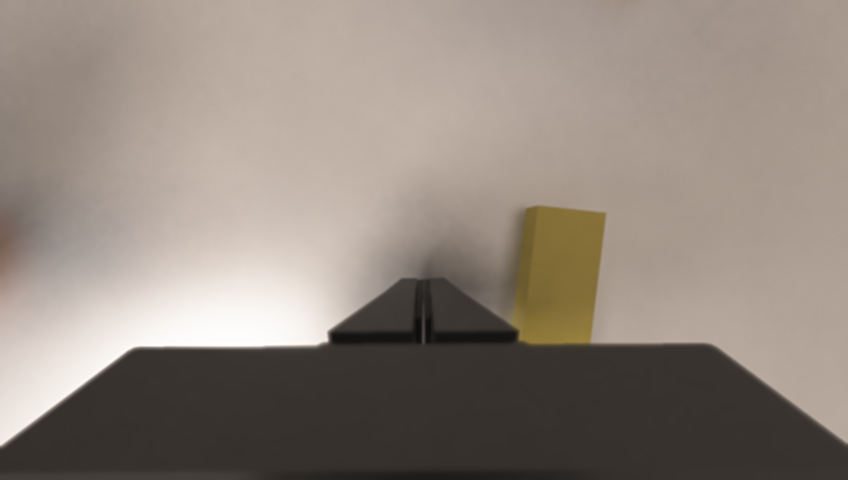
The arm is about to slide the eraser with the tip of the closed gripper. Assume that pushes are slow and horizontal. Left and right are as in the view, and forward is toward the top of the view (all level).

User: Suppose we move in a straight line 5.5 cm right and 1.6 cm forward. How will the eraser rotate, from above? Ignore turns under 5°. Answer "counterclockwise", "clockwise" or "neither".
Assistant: clockwise

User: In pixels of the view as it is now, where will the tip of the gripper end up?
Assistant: (577, 246)

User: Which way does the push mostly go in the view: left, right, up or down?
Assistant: right

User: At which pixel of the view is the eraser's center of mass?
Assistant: (554, 290)

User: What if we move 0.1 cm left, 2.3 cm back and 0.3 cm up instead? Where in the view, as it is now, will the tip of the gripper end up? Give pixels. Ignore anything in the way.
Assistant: (419, 357)

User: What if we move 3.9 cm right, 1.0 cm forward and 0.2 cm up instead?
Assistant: (533, 262)
